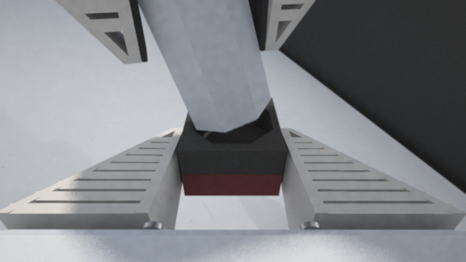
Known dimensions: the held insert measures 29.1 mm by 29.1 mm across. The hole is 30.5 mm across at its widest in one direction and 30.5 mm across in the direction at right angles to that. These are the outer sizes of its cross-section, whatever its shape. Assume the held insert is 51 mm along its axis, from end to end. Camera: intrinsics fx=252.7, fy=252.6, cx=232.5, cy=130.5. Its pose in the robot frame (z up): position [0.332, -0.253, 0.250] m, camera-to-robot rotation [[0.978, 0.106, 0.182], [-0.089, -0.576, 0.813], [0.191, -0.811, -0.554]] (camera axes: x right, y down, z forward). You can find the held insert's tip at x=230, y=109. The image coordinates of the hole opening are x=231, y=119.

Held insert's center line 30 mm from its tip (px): x=203, y=30
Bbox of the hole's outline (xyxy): [191, 100, 272, 144]
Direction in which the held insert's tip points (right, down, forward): [0.28, 0.78, 0.56]
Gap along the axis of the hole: 4.2 mm
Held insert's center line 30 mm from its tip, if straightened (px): x=230, y=27
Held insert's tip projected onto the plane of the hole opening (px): x=230, y=119
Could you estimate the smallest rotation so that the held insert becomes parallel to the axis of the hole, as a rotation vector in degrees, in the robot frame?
[2, 16, 0]
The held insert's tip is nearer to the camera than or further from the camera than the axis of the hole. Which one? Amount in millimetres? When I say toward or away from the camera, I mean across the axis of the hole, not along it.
Further, 0.3 mm
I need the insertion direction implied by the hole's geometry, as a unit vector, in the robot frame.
[0.19, 0.01, -0.98]
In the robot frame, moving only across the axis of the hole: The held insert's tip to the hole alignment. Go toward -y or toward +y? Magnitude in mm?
-y, 0.4 mm
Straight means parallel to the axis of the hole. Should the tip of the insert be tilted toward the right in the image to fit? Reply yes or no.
no
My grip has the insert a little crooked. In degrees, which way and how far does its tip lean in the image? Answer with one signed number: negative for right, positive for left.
-17°
